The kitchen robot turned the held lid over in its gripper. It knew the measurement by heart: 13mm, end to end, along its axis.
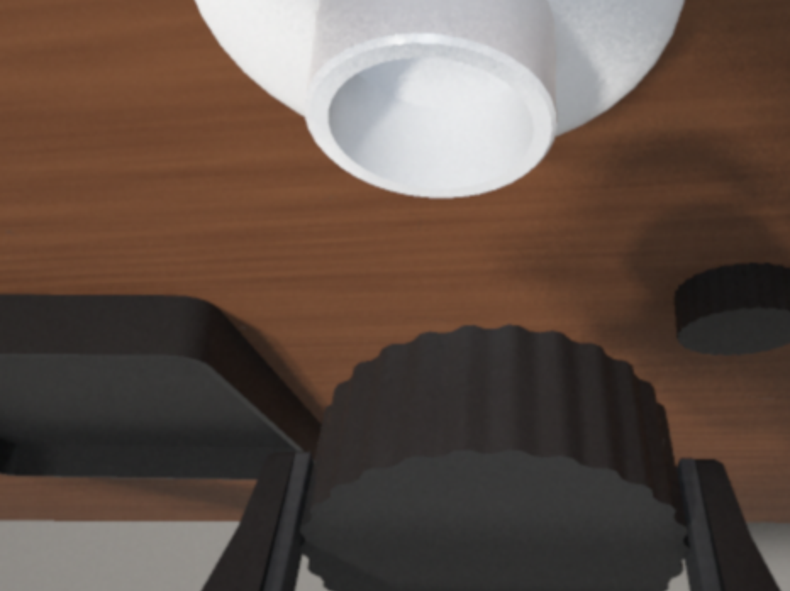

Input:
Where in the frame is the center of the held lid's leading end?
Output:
(495,444)
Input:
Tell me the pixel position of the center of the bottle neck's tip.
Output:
(431,131)
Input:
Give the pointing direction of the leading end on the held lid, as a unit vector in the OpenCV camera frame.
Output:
[0.02, -0.74, 0.67]
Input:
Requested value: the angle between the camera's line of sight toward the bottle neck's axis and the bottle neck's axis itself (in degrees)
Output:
53.0°
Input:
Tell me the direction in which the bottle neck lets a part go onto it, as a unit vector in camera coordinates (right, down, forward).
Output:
[0.02, -0.94, 0.34]
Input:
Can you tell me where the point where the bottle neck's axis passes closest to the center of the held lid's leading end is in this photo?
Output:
(414,435)
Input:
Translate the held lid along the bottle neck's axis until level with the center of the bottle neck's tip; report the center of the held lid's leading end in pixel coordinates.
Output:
(500,147)
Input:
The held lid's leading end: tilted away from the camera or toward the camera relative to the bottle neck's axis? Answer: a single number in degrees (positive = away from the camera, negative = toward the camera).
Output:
22.0
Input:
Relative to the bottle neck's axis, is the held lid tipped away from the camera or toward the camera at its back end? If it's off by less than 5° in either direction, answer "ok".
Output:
Toward
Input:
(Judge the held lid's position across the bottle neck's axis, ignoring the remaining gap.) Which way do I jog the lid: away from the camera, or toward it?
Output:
toward
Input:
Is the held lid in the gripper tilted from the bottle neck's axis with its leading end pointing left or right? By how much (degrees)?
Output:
Right, 1.1°
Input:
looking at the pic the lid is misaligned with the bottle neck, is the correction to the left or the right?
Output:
to the left
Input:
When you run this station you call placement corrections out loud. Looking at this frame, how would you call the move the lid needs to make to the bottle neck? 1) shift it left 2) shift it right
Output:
1
